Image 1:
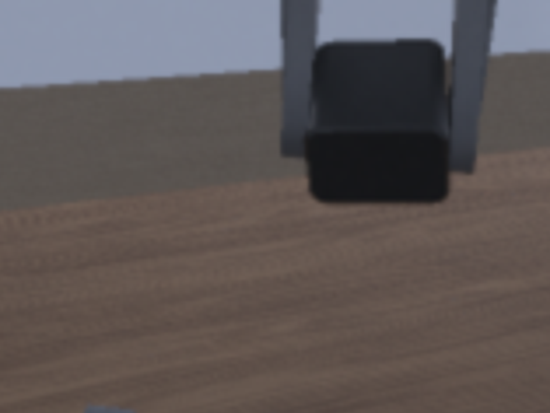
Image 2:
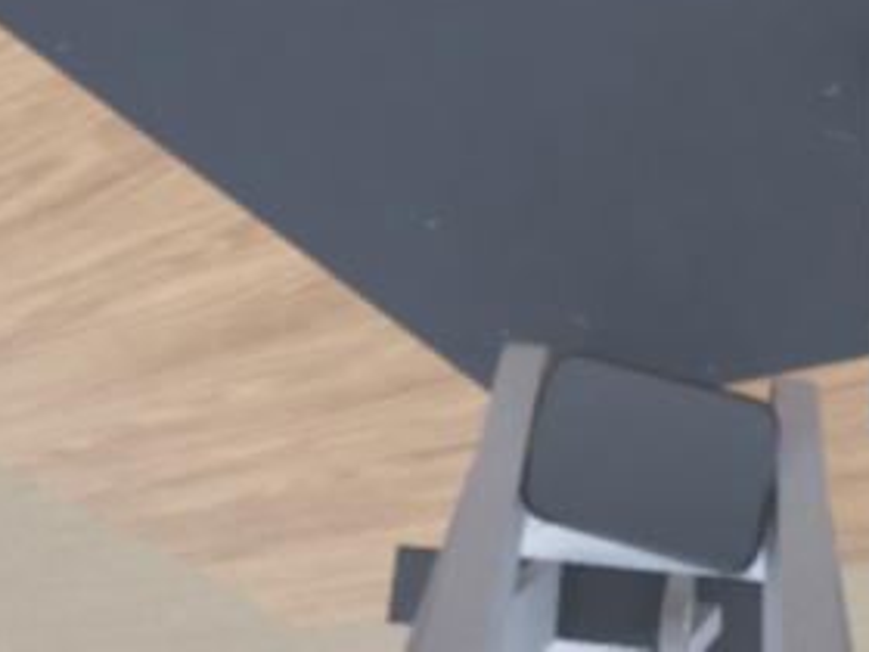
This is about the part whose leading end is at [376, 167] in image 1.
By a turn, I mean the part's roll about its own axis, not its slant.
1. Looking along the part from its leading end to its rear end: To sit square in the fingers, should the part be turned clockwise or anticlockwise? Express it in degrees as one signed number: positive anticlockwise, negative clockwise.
-7
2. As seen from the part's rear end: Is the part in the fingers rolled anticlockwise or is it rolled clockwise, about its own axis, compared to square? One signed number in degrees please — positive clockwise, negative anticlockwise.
7
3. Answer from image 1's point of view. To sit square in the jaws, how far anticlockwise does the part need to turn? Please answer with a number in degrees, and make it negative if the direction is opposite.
-7
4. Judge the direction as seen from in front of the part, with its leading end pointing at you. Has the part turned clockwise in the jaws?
no
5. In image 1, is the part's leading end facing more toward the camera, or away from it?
toward
